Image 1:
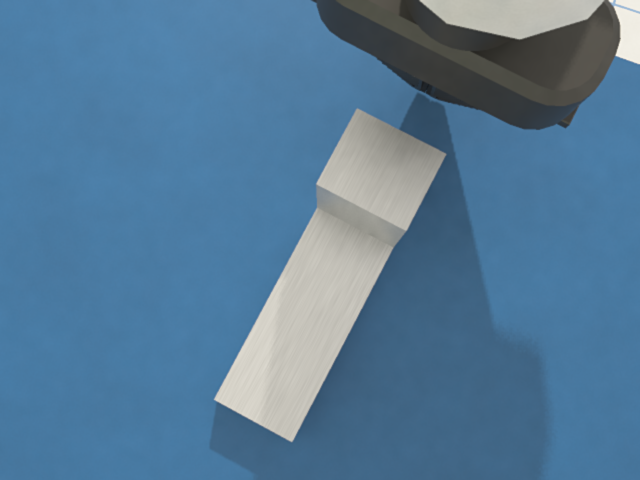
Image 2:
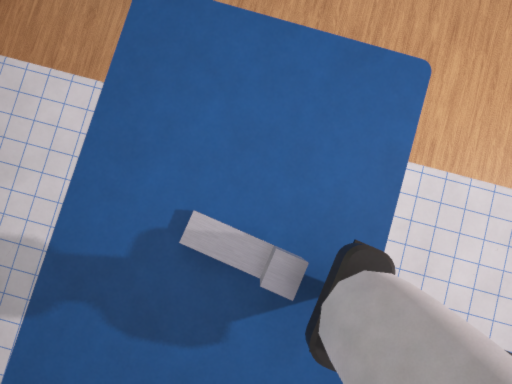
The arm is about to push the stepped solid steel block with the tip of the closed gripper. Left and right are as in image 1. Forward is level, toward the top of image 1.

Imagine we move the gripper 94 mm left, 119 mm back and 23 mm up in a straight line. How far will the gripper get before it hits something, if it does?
About 30 mm
